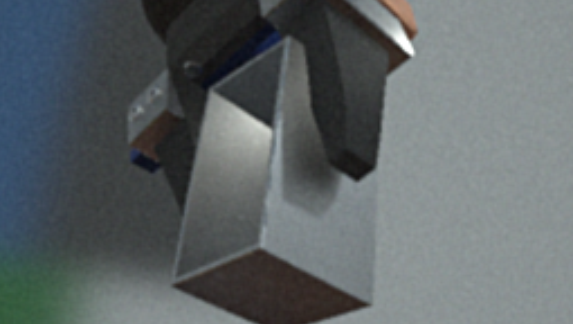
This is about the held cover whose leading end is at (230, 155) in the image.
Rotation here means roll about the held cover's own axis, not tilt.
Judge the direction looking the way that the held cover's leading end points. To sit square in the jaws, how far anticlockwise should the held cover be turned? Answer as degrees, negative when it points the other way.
-16.1

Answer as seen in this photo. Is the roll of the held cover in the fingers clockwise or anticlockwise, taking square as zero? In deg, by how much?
Clockwise, 16.1 degrees

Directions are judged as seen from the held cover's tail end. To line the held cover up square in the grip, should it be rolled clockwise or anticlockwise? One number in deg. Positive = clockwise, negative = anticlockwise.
16.1
